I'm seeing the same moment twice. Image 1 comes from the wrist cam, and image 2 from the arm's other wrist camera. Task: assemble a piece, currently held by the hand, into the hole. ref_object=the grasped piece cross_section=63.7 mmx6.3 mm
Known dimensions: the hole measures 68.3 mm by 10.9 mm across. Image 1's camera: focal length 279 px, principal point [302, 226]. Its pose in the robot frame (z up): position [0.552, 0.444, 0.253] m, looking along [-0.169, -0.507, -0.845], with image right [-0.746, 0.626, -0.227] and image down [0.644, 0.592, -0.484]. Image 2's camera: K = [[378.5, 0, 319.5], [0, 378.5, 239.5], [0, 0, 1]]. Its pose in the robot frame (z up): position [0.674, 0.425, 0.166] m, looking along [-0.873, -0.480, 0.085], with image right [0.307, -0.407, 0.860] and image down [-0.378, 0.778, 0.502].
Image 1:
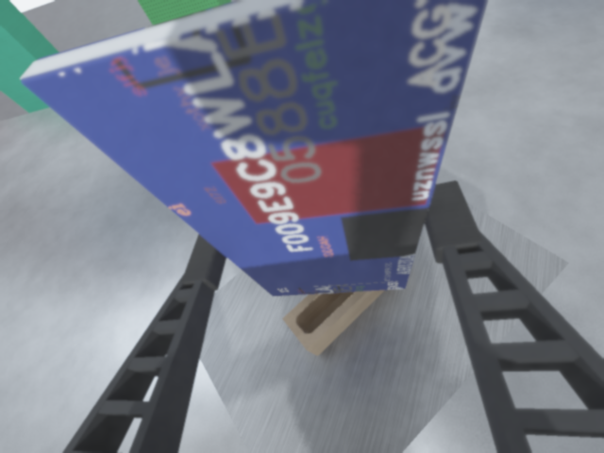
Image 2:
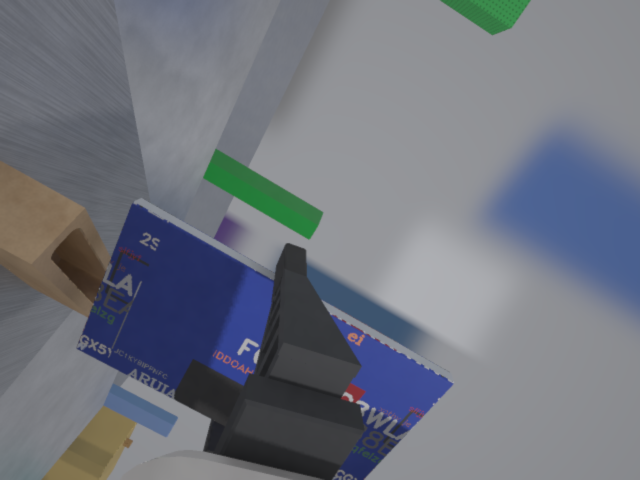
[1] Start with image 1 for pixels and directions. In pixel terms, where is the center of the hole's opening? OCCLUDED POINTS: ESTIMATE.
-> [350, 280]
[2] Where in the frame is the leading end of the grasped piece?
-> [335, 286]
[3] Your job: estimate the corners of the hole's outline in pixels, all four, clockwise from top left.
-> [293, 319], [389, 230], [405, 242], [307, 336]
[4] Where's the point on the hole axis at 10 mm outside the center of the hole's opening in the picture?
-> [349, 273]
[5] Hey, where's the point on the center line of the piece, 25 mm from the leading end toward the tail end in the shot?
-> [327, 268]
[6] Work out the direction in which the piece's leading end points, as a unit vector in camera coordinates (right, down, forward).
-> [0.23, 0.48, 0.85]
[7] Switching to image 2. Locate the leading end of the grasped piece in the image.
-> [106, 278]
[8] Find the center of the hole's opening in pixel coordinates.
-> [91, 277]
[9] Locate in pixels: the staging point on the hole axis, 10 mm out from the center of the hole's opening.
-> [116, 290]
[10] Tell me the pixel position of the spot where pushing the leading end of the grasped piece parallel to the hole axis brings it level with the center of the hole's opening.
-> [86, 267]
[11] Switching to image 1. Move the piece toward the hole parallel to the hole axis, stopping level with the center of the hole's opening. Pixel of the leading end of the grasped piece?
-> [337, 291]
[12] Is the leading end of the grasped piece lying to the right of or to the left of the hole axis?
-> Left
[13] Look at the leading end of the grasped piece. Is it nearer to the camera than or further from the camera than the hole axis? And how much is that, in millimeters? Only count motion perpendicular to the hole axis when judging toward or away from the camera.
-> 3.4 mm nearer
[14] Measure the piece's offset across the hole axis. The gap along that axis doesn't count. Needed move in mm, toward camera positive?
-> -3.4 mm
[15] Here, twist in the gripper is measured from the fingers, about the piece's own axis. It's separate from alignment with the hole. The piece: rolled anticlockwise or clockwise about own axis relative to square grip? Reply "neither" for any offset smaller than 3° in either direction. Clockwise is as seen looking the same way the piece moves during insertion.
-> neither
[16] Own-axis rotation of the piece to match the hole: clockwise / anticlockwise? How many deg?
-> 40° anticlockwise
